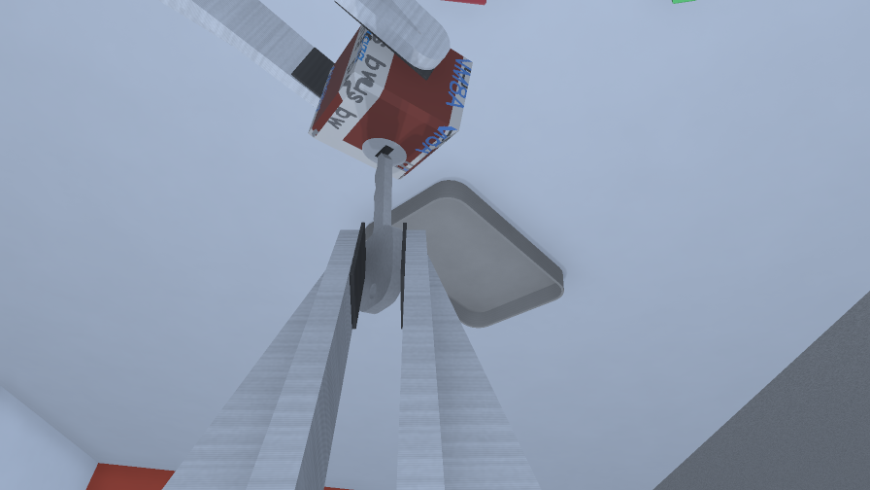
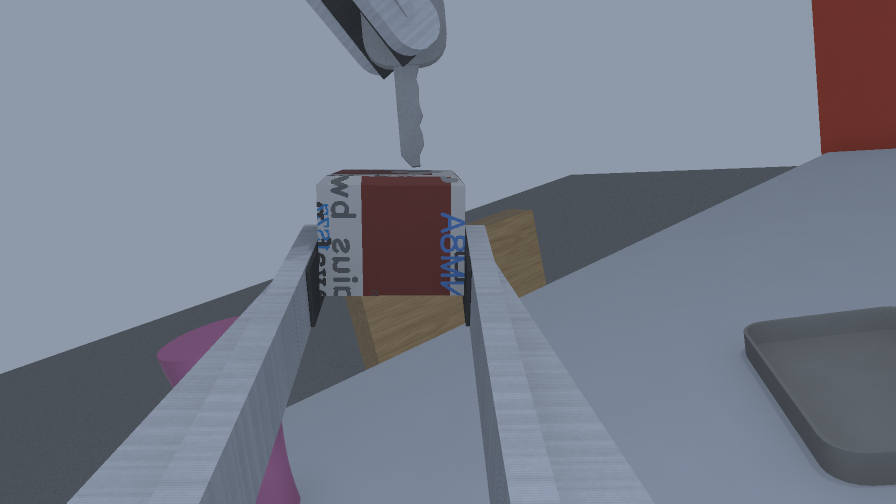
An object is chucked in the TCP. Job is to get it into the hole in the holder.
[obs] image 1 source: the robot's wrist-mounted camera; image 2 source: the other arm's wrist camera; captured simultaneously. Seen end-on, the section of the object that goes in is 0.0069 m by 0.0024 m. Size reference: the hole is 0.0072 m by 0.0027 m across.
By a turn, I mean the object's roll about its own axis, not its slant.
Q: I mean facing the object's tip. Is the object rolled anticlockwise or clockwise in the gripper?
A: anticlockwise
